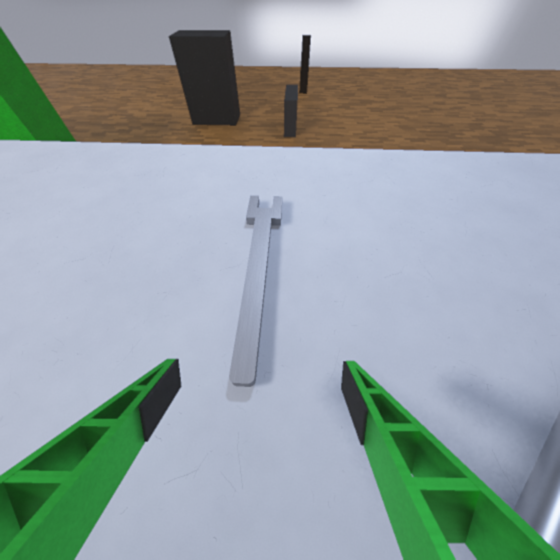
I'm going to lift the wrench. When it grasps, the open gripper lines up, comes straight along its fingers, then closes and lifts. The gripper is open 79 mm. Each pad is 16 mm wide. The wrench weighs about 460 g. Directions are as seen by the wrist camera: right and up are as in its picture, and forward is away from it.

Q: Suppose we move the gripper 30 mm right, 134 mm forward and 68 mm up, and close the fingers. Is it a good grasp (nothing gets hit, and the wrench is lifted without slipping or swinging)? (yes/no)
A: no

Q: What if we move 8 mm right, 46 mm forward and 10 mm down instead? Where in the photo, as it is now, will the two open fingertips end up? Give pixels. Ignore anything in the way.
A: (220, 360) and (335, 361)

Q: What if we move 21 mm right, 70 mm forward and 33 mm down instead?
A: (244, 380) and (345, 381)

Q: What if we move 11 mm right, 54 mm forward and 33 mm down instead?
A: (228, 389) and (338, 390)

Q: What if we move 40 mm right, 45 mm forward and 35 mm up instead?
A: (267, 295) and (383, 296)
